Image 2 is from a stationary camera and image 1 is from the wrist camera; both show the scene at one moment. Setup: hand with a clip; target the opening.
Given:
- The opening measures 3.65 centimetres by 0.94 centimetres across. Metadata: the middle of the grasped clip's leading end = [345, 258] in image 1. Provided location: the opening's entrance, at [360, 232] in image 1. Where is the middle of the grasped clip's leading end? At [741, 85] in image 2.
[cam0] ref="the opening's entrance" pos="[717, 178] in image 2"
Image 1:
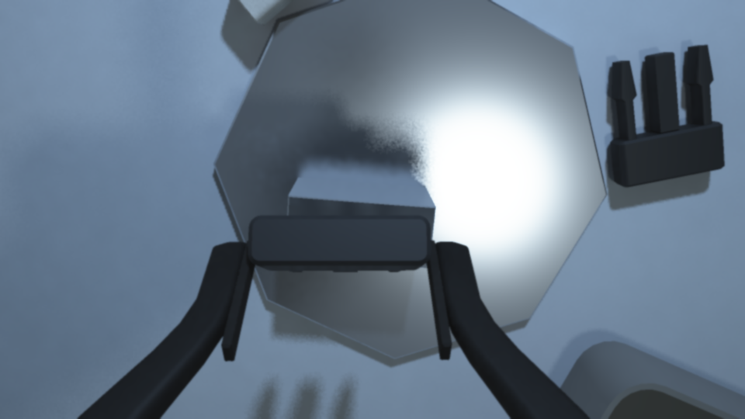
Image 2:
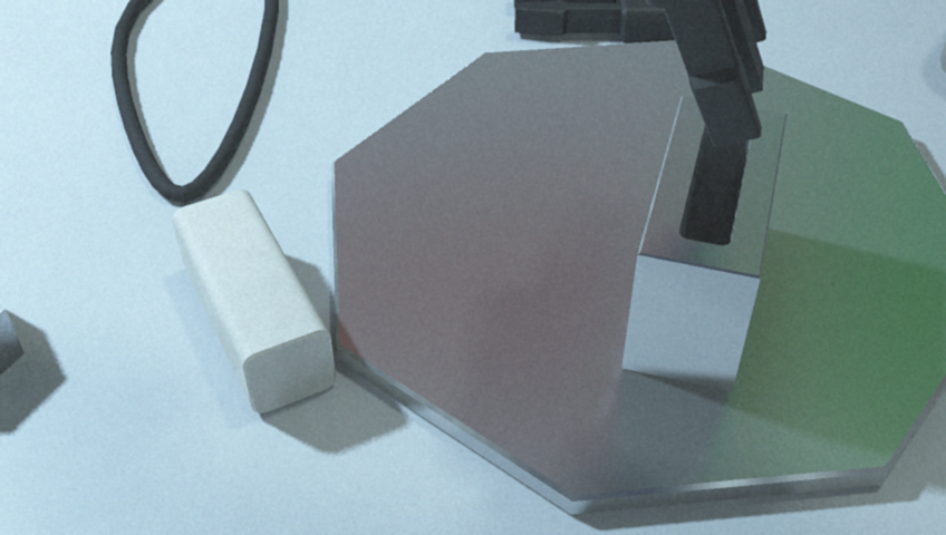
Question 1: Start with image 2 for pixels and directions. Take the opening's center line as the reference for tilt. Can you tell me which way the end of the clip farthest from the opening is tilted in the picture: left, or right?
Left

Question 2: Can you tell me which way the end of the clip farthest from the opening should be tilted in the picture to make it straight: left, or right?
Right

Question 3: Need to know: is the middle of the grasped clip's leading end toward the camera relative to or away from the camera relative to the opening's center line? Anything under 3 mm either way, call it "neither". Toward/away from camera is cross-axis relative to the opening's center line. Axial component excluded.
toward

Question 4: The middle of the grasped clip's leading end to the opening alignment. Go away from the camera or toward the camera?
away

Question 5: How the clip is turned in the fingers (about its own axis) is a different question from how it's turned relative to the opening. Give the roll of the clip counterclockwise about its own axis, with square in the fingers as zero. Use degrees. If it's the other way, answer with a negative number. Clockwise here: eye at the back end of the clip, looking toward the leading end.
-0.1

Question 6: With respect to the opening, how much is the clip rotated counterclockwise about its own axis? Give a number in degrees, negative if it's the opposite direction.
4.5

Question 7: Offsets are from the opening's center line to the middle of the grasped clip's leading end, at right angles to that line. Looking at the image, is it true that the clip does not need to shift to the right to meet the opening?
Yes

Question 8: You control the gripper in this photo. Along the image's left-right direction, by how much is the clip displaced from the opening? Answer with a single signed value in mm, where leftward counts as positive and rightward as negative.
-1 mm
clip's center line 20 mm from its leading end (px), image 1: [343, 251]
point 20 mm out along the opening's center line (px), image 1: [359, 251]
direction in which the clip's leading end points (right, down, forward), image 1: [-0.02, 0.18, 0.98]
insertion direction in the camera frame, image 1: [-0.02, -0.24, 0.97]
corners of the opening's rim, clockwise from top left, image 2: [706, 116], [753, 125], [730, 247], [677, 237]
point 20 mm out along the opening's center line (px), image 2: [734, 91]
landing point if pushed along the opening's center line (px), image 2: [719, 192]
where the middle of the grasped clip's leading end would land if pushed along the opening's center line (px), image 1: [347, 234]
